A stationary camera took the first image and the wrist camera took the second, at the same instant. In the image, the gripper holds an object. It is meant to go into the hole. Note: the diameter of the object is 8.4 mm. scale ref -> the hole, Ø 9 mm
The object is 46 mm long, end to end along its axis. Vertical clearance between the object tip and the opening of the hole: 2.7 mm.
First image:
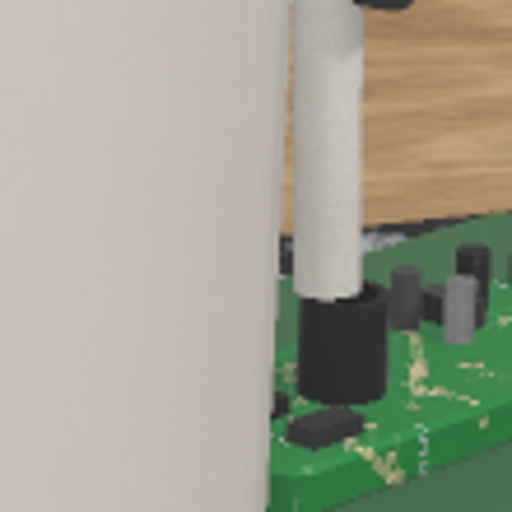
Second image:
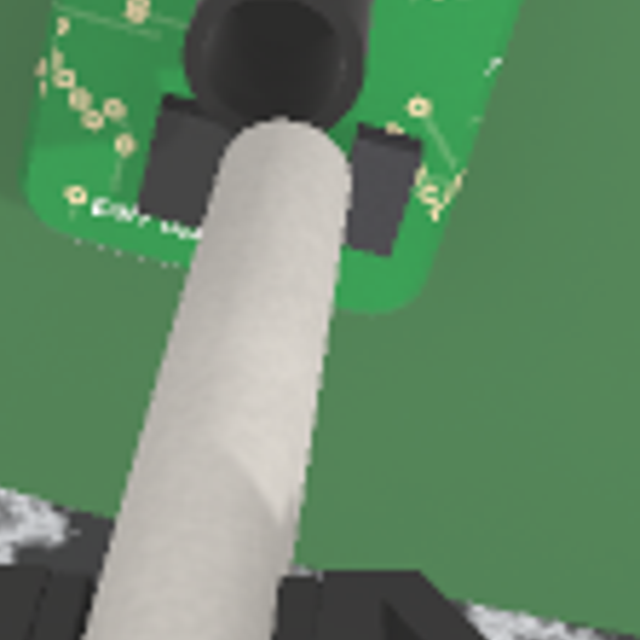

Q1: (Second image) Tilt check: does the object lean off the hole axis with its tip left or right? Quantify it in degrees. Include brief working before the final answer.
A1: Tip at (285, 178)
30 mm back along its center line: (215, 490)
If it were straight, that would be at (232, 484)
The difference has a component of 15.6 px left
At about 20.69 px/mm, that's 15.6 / 20.69 = 0.8 mm
Its rear end leans asin(0.8 / 30) = 2° that way, so its tip points right
Answer: Right, 2 deg

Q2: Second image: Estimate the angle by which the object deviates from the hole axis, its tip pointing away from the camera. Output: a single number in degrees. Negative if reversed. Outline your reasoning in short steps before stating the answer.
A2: If it were straight, the object would be seen about 30° from end-on
It's seen about 31° from end-on
Its rear end leans 31 - 30 = 1° away from the camera, so its tip points toward the camera
Answer: -1

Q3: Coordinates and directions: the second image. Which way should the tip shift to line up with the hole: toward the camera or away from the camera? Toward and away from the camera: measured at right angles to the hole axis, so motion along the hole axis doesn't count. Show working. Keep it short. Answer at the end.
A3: The second image: tip at (285, 178), hole at (273, 62)
The first image: tip at (326, 288), hole at (345, 292)
Let g be the gap along the axis, d the offset away from the second image's camera, and s the offset to the right in the second image
s ≈ 2.2 mm
In the second image it looks 7.0 mm out along the axis: 0.44 g + 0.9 d - 0.02 s = 7.0
In the first image it looks 0.4 mm out along the axis: 0.95 g - 0.26 d - 0.2 s = 0.4
Solving: g = 2.7 mm, d = 6.5 mm
Answer: Toward

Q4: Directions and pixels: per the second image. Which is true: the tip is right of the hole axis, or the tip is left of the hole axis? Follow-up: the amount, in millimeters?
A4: Right, 2.2 mm

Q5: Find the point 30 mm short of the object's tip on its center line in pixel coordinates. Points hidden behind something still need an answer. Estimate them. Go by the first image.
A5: (327, 57)

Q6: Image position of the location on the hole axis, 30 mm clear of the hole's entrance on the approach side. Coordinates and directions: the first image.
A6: (354, 64)

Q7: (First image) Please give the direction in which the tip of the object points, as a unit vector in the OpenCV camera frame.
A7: [-0.02, 0.95, 0.30]

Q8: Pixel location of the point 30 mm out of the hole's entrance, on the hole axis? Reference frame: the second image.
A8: (214, 335)

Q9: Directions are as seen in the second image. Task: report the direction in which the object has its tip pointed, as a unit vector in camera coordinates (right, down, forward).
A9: [0.02, -0.39, 0.92]

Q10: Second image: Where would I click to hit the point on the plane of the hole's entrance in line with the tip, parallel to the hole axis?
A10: (289, 158)

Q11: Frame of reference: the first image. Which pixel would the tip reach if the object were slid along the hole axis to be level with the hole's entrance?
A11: (326, 308)
